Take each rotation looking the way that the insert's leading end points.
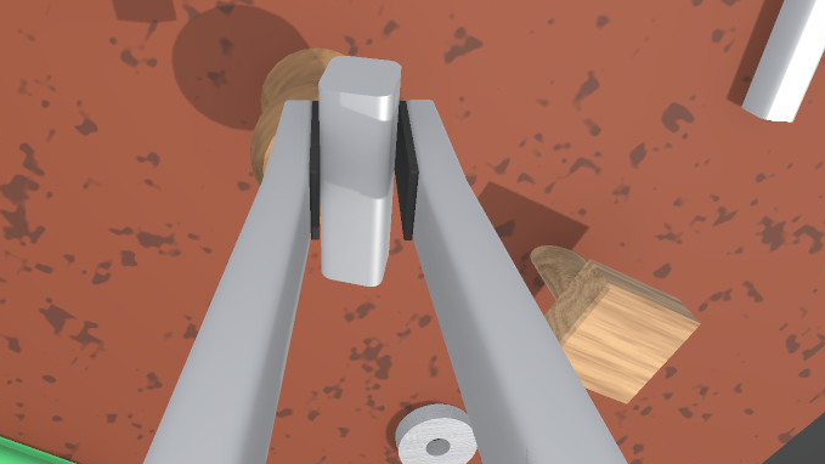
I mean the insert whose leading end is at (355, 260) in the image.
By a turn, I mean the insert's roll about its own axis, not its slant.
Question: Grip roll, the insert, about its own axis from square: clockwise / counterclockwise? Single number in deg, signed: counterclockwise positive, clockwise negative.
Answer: -14

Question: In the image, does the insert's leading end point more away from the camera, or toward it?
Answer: Away
